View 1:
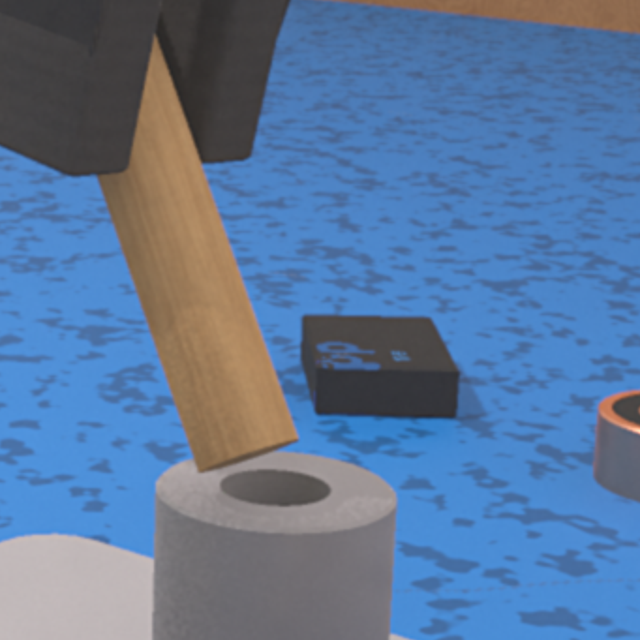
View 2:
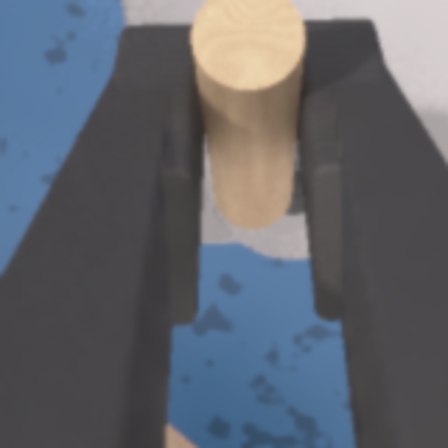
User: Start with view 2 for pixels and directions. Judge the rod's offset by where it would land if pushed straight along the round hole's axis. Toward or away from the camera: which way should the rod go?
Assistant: Toward the camera
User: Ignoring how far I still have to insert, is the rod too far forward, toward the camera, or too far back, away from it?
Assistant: It's too far back.
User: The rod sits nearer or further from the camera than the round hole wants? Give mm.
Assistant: Further, 1.4 mm.
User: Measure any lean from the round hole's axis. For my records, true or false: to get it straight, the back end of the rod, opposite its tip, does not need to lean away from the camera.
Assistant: False
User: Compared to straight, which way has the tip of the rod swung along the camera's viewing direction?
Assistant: Away from the camera
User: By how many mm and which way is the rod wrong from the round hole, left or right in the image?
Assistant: 5.0 mm left
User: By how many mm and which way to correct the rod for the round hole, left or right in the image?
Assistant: 5.0 mm right
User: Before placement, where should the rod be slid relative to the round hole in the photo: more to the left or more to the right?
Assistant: It should be slid more to the right.
